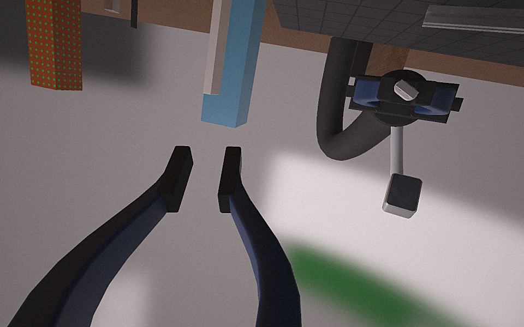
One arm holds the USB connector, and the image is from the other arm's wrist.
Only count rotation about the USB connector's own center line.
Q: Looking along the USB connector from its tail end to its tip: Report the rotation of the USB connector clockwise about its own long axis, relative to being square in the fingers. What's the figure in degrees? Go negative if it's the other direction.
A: -30

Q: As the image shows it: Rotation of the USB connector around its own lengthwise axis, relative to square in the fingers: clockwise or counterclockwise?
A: clockwise

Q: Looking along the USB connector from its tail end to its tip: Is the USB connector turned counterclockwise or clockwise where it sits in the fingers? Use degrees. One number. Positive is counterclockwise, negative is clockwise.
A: 30

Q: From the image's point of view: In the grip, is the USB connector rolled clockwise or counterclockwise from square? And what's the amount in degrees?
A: clockwise, 30 degrees
